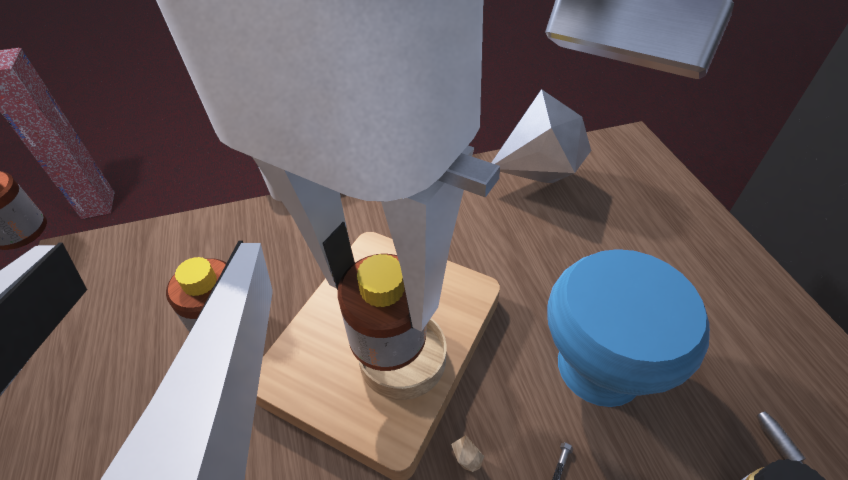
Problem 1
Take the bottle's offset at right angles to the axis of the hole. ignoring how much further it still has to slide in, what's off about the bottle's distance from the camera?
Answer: it's too close
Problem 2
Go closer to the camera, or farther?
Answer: Farther.
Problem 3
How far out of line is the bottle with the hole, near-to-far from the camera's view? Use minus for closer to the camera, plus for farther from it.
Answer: -8.9 mm
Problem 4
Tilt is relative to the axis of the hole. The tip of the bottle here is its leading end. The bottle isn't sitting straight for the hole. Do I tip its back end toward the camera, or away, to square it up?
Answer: Away
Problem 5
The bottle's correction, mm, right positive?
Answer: 7.2 mm
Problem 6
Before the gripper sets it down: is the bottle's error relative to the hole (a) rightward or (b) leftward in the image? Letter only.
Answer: b
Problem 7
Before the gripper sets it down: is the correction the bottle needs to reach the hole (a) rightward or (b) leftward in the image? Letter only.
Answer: a
